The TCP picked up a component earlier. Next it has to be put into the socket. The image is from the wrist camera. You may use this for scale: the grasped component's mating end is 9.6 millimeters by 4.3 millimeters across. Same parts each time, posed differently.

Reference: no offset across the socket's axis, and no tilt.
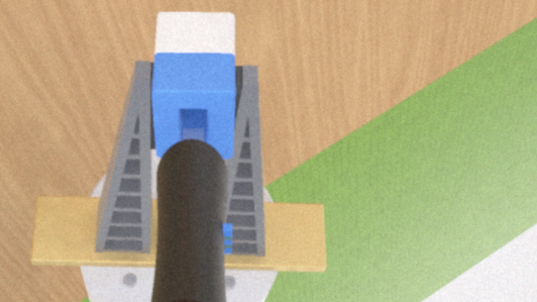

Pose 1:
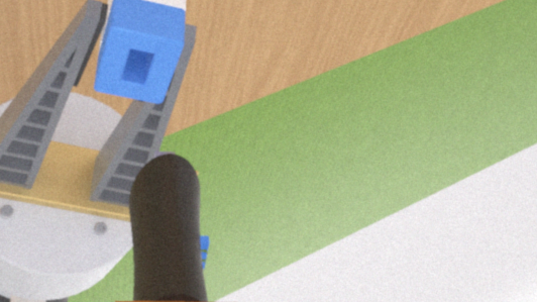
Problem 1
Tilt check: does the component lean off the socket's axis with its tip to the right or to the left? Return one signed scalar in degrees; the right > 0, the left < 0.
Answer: -4
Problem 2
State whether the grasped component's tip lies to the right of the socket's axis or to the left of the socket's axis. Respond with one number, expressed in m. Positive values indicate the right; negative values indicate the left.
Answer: +0.0073

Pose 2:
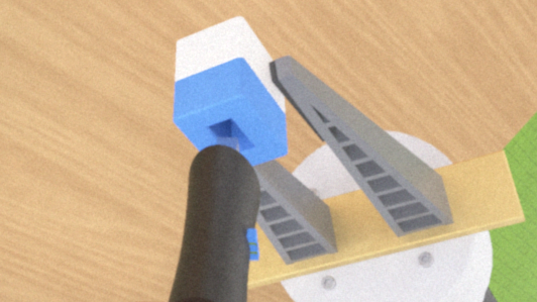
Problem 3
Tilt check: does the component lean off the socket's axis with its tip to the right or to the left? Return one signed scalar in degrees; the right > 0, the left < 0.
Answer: +6
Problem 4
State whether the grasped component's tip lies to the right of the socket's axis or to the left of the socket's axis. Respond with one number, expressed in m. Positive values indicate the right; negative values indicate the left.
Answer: -0.0004

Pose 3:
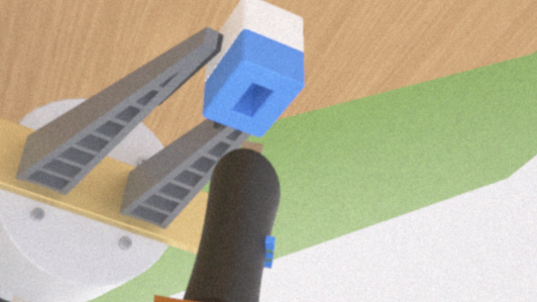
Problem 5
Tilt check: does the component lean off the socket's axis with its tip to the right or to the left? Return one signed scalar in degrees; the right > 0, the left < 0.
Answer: +8
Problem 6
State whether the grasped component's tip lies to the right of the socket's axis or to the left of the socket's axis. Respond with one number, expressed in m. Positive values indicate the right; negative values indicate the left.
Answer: +0.0003

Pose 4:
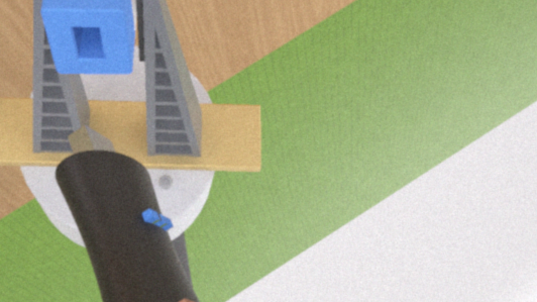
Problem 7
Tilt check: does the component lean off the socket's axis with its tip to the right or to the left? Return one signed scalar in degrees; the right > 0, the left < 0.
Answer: -22
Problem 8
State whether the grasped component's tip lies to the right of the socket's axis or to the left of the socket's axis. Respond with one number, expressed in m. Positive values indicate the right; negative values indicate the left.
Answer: +0.0021

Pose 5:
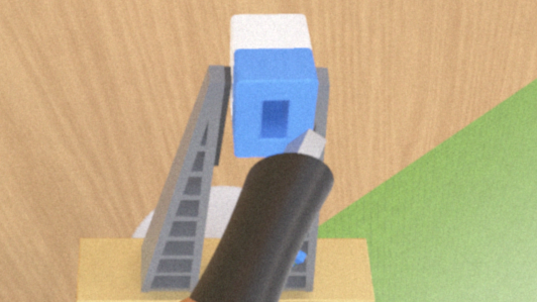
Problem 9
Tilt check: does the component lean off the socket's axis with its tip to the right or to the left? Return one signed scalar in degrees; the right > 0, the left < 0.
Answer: +29
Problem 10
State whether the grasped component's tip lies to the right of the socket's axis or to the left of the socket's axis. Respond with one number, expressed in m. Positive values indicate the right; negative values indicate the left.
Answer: +0.0058

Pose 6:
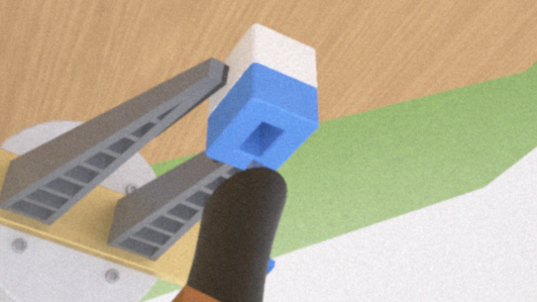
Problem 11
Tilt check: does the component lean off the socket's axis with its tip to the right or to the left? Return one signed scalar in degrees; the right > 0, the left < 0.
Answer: +9
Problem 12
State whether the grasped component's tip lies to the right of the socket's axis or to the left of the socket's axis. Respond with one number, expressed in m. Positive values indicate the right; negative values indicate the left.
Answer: -0.0020

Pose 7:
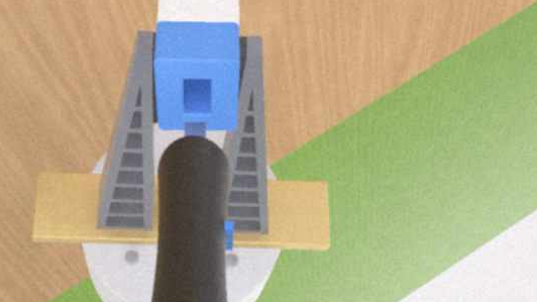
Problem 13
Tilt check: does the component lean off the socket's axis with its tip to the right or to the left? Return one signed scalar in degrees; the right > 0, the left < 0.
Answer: 0
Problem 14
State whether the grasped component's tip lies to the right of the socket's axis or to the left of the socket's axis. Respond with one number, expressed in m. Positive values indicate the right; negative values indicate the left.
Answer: -0.0001
